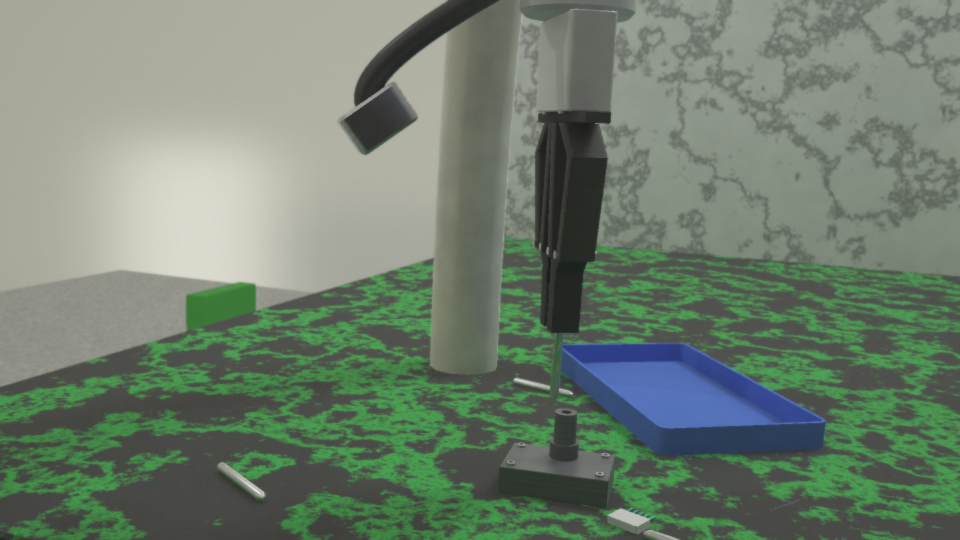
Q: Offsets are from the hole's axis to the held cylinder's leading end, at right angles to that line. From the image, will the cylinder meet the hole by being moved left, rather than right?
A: No
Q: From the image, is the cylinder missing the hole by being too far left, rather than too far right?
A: Yes
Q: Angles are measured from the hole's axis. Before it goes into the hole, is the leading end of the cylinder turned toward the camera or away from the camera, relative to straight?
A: away
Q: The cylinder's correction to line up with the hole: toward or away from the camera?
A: Toward
